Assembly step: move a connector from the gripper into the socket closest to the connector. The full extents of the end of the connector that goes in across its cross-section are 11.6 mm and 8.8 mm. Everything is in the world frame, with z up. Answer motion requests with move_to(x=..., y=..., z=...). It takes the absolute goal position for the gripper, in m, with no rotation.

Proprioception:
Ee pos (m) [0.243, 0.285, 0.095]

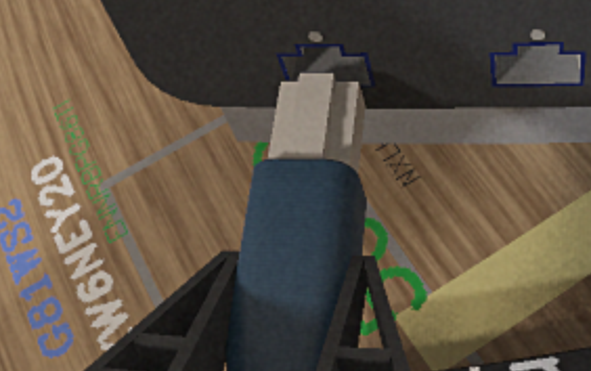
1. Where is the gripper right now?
[0.243, 0.285, 0.095]
